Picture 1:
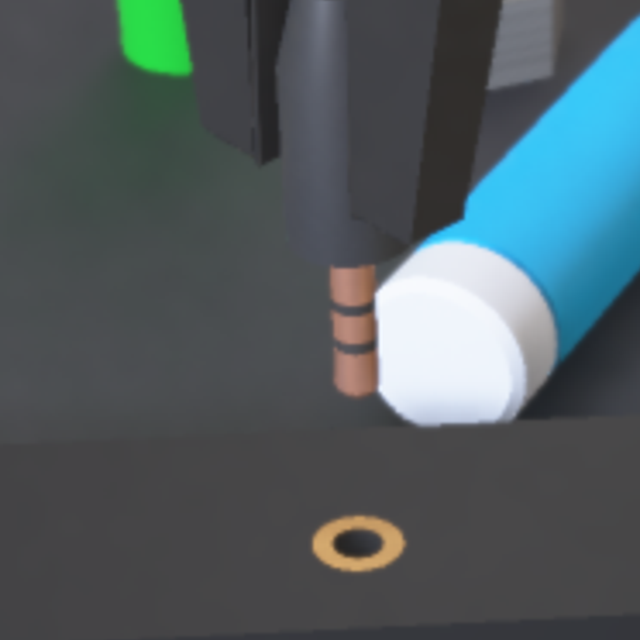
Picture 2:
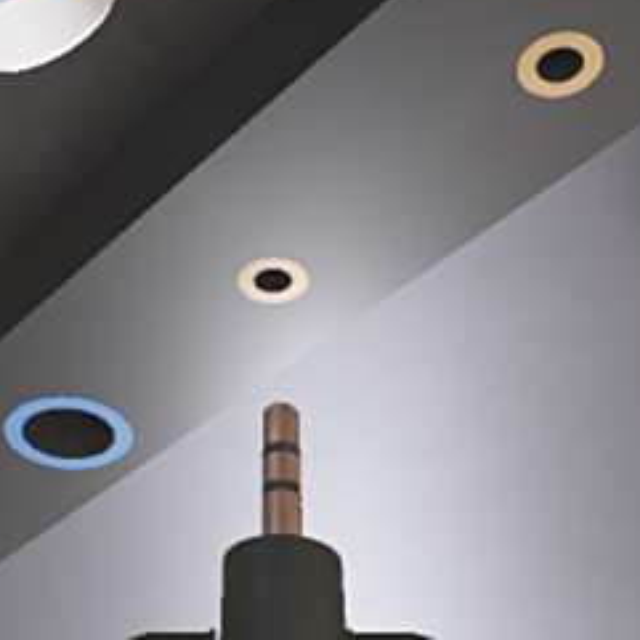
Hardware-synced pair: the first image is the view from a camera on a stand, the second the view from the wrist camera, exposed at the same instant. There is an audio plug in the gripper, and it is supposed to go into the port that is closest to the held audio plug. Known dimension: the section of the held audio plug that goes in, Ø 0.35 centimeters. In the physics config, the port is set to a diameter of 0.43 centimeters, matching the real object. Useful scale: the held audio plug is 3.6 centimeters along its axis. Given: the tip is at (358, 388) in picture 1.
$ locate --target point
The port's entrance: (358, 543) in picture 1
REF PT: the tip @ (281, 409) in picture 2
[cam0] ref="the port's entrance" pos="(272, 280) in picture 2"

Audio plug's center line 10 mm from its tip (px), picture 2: (282, 515)
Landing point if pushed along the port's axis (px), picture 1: (362, 543)
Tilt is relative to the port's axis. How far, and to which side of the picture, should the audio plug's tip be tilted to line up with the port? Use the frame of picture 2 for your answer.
1.9° to the left
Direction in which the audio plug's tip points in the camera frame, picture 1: [0.03, 0.84, 0.54]
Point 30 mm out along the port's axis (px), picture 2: (285, 575)
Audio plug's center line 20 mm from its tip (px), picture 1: (347, 167)
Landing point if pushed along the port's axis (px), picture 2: (275, 279)
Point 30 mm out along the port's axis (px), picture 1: (351, 227)
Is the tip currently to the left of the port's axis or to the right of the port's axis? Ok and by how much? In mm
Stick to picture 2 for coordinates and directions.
0.2 mm right
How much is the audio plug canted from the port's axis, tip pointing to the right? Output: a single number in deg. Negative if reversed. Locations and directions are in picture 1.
1.4
